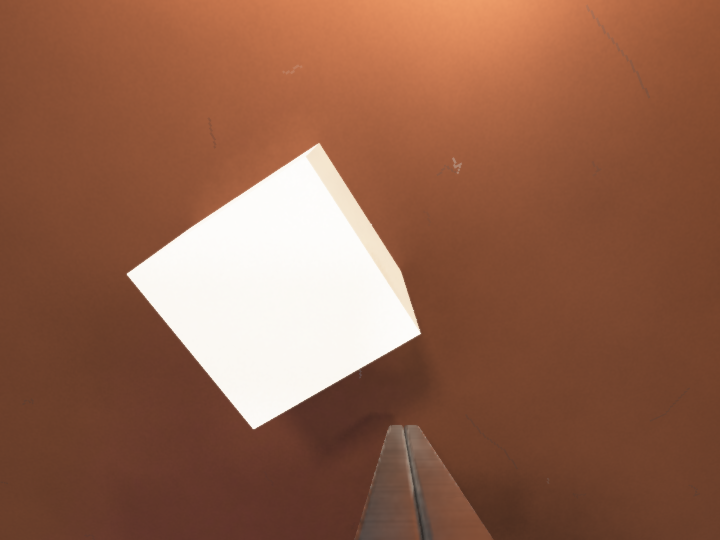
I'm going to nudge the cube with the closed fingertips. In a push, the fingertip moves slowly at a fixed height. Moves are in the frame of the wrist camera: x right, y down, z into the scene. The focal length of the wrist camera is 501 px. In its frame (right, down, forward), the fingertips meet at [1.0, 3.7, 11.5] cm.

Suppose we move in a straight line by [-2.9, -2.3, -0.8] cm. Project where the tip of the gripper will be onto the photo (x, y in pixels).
[270, 337]

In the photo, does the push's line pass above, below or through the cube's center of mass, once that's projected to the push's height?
Below it

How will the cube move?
It slides, and turns clockwise by about 25° (seen from above).

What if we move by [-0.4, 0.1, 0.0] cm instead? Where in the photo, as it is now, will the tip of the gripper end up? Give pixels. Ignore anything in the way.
[387, 435]

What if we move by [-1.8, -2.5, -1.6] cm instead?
[318, 331]

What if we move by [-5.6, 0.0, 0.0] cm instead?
[161, 431]

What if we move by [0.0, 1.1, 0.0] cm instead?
[403, 478]
